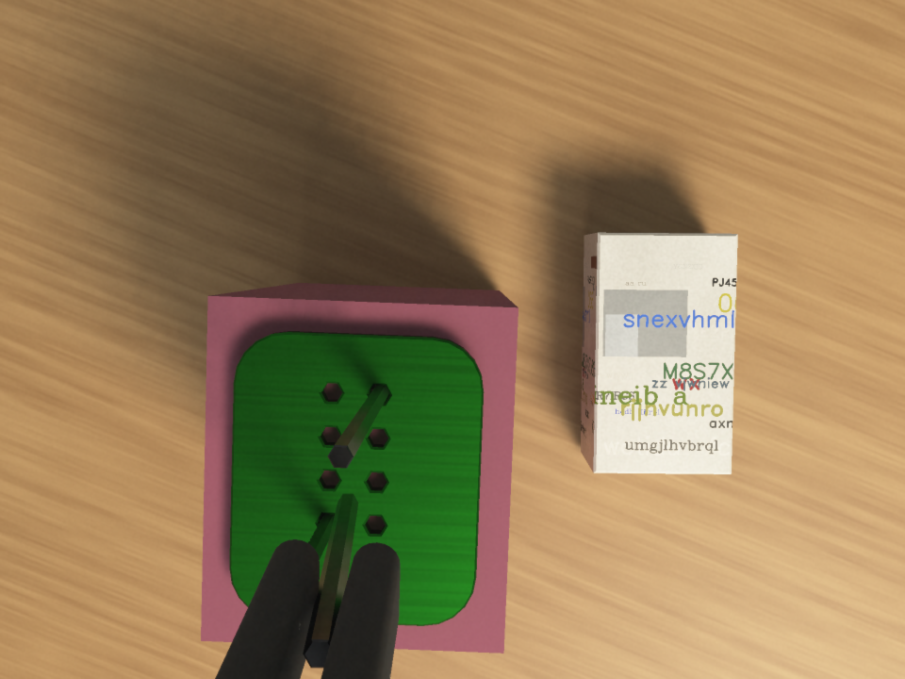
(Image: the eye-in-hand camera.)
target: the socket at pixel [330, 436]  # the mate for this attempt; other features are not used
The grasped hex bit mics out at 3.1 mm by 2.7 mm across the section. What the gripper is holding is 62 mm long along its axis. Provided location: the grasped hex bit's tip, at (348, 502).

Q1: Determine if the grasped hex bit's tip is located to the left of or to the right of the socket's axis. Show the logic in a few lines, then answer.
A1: Leading end at (348, 502), socket at (330, 436)
Gap along the axis ≈ 25.7 mm
Pushed straight in, it lands at (364, 468)
Its miss has a component of 33.5 px to the right
Scale that way ≈ 5.85 px/mm
Offset = 33.5 / 5.85 = 5.7 mm
Final answer: Right

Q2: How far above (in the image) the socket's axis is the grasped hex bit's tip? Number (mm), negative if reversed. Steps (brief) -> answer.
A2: Leading end at (348, 502), socket at (330, 436)
Gap along the axis ≈ 25.7 mm
Pushed straight in, it lands at (364, 468)
Its miss has a component of 32.0 px toward the bottom of the picture
Scale that way ≈ 5.79 px/mm
Offset = 32.0 / 5.79 = 5.5 mm
Final answer: -5.5

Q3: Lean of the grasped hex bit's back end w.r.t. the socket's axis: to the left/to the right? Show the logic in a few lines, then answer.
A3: Leading end at (348, 502)
50 mm back along its center line: (327, 612)
If it were straight, that would be at (295, 612)
The difference has a component of 32.0 px to the right
At about 9.84 px/mm, that's 32.0 / 9.84 = 3.3 mm
Its back end leans asin(3.3 / 50) = 4° that way, so its leading end points to the left
Final answer: Right

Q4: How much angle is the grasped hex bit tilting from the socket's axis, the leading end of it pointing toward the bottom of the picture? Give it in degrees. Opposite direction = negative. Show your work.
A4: Leading end at (348, 502)
50 mm back along its center line: (327, 612)
If it were straight, that would be at (295, 612)
The difference has a component of 0.1 px toward the top of the picture
At about 9.65 px/mm, that's 0.1 / 9.65 = 0.0 mm
Its back end leans asin(0.0 / 50) = 0° that way
Final answer: 0

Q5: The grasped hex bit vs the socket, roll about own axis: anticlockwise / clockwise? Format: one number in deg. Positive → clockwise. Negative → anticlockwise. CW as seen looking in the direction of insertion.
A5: 0
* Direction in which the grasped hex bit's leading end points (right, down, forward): [-0.05, -0.07, 1.00]
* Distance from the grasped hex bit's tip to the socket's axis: 8.0 mm
